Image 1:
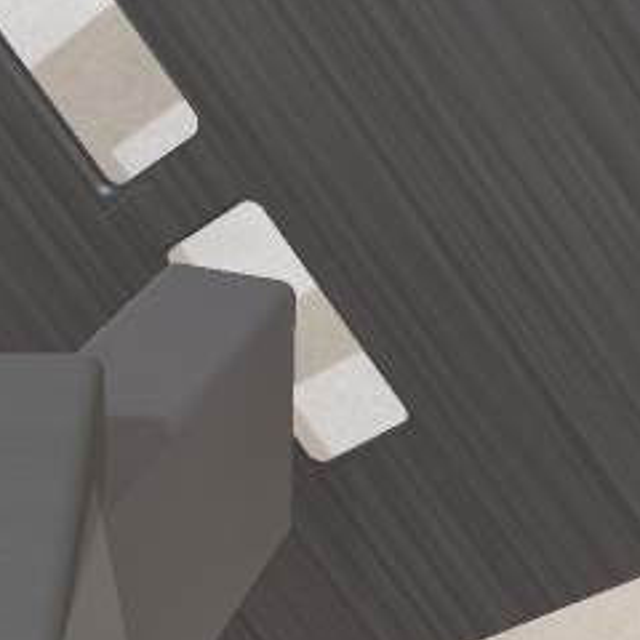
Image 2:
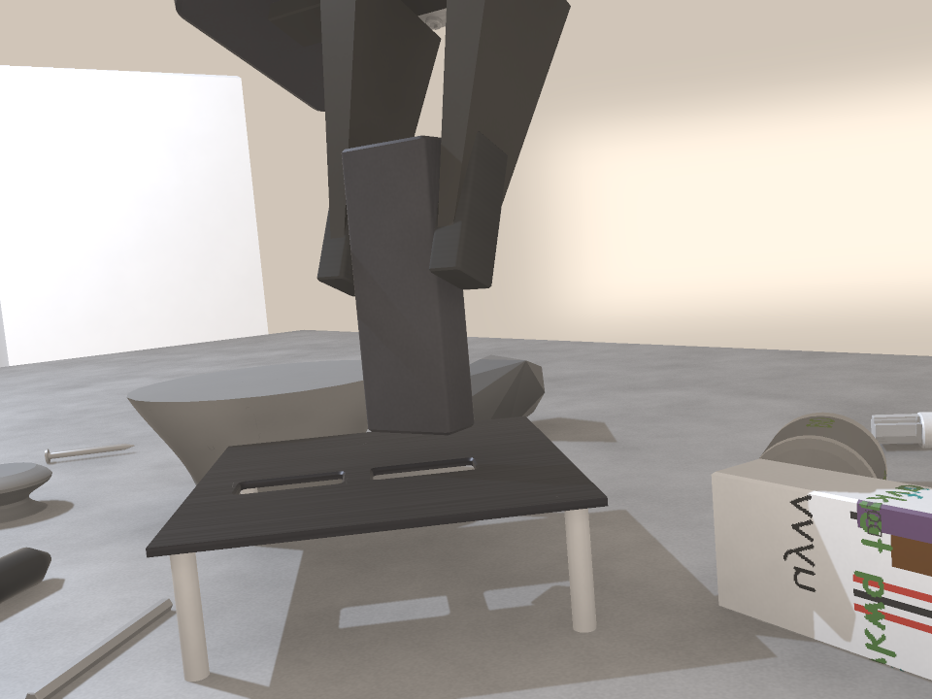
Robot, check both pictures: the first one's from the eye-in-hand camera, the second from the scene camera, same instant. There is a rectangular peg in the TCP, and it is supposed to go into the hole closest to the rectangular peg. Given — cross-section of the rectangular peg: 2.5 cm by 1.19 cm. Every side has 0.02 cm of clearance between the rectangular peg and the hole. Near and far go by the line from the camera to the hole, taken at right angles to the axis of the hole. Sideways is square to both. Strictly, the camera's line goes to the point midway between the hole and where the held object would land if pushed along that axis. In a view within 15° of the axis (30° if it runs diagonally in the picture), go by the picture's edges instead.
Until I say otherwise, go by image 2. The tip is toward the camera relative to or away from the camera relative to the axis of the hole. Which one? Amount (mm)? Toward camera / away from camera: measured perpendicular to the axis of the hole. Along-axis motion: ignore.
Toward, 1.3 mm

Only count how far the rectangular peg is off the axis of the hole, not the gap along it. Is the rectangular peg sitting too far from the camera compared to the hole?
No

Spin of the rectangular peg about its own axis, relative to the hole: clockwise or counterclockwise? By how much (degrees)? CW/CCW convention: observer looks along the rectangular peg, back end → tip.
Clockwise, 39°

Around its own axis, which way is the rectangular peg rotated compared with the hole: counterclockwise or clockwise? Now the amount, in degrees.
Clockwise, 39°
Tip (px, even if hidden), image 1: x=232, y=398
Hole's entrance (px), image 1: x=281, y=341
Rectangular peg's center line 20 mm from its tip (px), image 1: x=136, y=514
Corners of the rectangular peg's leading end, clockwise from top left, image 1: x=175, y=266, x=290, y=285, x=285, y=522, x=179, y=499
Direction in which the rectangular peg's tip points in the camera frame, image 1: [0.37, -0.44, 0.82]
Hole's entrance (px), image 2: x=423, y=468
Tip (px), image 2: x=420, y=429
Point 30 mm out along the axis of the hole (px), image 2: x=412, y=348
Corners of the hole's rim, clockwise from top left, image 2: x=372, y=468, x=471, y=457, x=477, y=468, x=372, y=479
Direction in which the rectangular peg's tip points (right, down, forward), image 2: [0.08, 0.99, 0.10]
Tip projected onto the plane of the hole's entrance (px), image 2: x=424, y=469
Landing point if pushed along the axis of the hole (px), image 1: x=272, y=349
